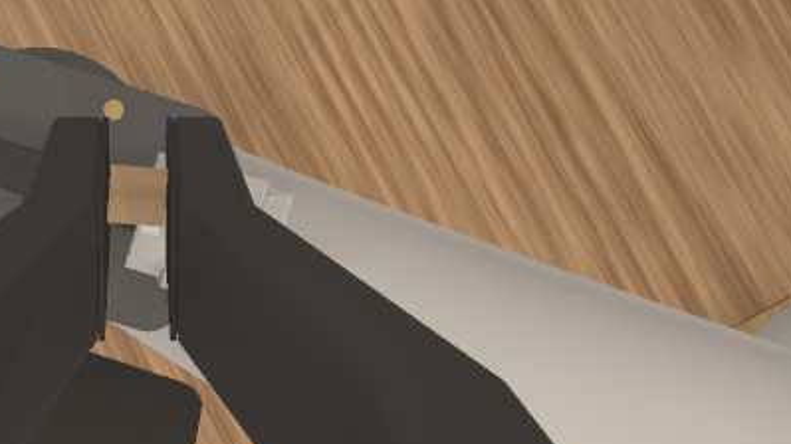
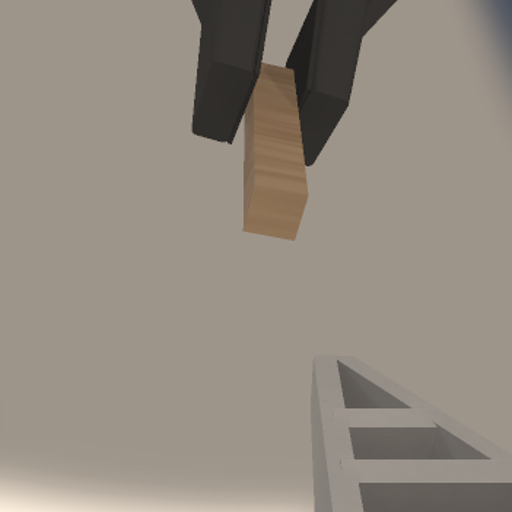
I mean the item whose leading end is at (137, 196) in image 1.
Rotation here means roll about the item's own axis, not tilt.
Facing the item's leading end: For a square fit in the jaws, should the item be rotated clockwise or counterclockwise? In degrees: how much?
4 degrees clockwise
